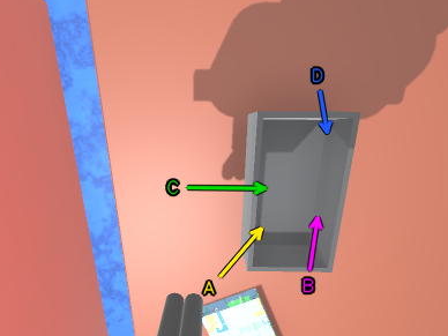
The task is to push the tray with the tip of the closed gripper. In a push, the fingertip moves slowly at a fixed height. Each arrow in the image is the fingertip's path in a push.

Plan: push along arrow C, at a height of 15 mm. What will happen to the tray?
It slides along with almost no turn.
